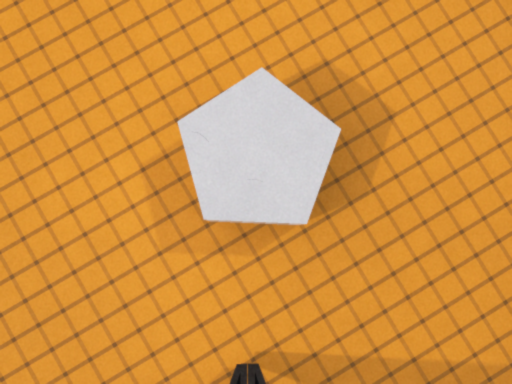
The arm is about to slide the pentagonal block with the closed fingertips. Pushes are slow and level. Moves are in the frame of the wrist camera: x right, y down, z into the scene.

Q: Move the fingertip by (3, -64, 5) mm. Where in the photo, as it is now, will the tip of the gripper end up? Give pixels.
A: (256, 177)

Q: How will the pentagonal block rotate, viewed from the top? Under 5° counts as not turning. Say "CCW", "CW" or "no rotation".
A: no rotation

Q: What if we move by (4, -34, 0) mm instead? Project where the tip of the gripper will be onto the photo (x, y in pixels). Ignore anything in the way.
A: (260, 265)

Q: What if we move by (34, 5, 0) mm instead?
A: (351, 383)

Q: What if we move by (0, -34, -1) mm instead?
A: (247, 267)

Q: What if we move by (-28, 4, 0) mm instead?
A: (162, 381)
